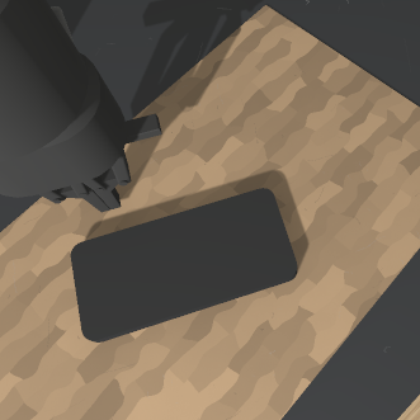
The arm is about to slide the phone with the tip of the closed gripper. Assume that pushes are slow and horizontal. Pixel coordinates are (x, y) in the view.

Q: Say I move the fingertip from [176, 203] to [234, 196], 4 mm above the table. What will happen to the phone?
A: It slides along with almost no turn.
